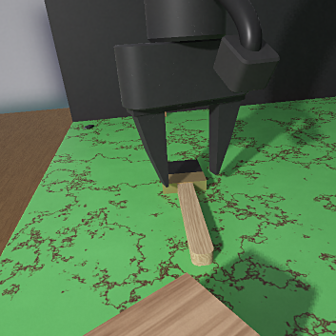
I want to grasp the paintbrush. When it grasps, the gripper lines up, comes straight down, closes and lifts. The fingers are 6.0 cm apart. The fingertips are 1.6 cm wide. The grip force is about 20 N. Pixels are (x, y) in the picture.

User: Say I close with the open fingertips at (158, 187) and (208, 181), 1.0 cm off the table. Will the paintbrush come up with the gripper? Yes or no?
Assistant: Yes
